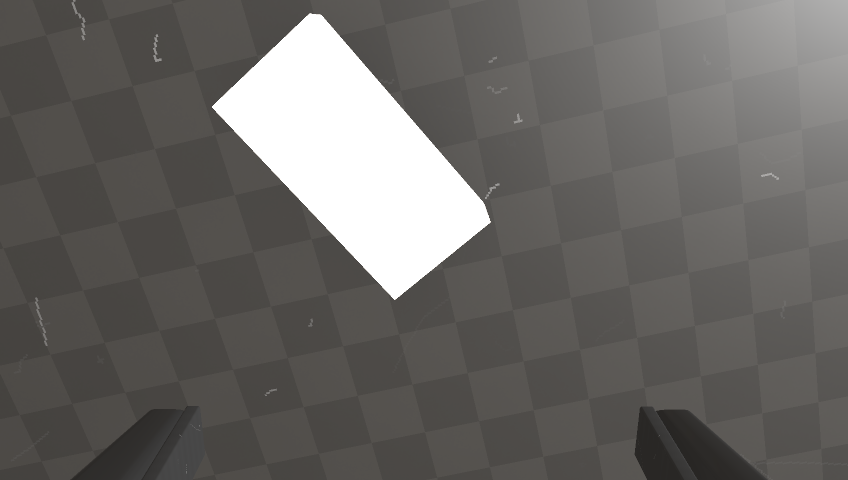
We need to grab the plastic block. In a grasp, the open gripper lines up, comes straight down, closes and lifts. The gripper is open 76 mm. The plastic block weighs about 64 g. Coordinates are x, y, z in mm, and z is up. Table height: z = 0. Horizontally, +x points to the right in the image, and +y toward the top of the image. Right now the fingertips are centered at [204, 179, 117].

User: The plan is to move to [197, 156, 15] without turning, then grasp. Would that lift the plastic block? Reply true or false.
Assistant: false
